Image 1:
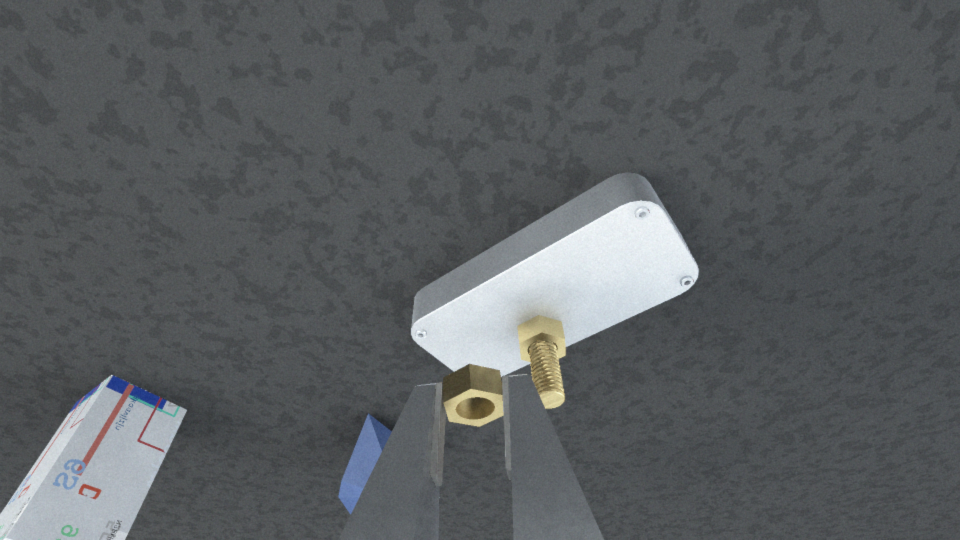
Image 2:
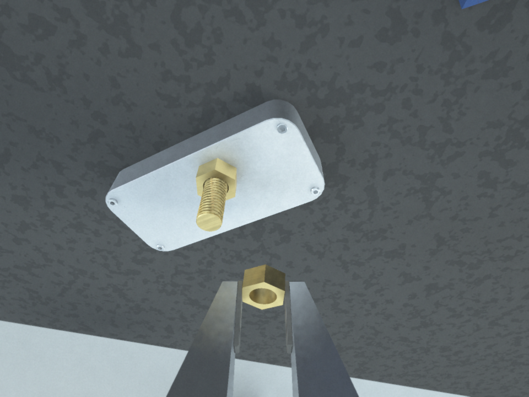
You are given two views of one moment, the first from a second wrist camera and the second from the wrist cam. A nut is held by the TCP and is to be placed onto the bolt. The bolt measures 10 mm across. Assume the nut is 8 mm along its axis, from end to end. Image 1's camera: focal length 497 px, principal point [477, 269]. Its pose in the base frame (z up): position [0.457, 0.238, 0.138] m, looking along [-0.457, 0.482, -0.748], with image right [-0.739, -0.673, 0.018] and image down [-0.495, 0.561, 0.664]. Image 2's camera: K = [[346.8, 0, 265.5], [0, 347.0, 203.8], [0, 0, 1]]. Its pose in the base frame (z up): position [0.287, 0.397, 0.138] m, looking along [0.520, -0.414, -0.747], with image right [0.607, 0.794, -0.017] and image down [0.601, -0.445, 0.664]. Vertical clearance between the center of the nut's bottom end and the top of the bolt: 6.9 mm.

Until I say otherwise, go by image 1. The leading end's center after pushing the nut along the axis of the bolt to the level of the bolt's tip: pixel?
[473, 363]

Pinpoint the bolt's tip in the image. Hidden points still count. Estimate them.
[550, 400]

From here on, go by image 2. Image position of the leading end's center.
[264, 278]

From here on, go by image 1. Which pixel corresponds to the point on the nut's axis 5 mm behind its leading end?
[474, 397]

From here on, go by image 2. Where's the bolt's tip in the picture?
[208, 223]

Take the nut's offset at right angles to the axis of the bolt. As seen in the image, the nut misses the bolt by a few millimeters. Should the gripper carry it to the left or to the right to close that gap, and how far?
To the left, 23.5 mm

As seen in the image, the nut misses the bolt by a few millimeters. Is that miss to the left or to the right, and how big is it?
To the right, 23.5 mm

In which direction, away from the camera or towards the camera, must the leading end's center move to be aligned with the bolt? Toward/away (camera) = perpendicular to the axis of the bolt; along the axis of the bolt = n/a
towards

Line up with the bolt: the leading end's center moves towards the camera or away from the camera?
towards

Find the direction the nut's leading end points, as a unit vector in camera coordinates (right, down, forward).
[0.06, -0.66, 0.75]

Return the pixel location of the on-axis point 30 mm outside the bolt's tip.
[195, 291]

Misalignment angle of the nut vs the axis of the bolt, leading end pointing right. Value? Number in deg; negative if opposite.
3

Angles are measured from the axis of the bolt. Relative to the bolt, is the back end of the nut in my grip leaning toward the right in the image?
No

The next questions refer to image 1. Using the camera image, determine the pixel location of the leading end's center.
[473, 382]

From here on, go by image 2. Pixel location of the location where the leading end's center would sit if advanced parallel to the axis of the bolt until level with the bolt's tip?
[264, 264]

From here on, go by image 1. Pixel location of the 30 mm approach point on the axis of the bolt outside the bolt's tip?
[563, 493]

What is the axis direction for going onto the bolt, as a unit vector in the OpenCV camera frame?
[-0.02, -0.66, 0.75]

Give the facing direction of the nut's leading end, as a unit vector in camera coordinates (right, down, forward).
[-0.06, -0.66, 0.75]
